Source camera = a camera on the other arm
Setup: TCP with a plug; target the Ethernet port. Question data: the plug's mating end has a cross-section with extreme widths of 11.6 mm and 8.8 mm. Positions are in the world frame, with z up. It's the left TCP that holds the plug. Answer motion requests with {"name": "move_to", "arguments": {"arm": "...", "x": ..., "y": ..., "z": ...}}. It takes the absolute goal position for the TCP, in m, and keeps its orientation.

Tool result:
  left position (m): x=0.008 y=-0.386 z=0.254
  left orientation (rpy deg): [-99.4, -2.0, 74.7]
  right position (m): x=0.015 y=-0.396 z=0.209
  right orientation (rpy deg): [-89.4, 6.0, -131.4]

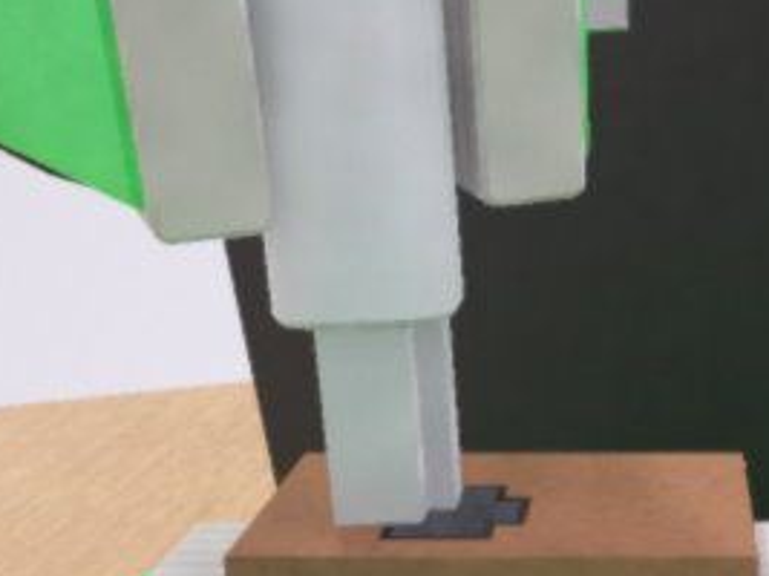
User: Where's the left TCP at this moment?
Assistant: x=0.008 y=-0.386 z=0.254
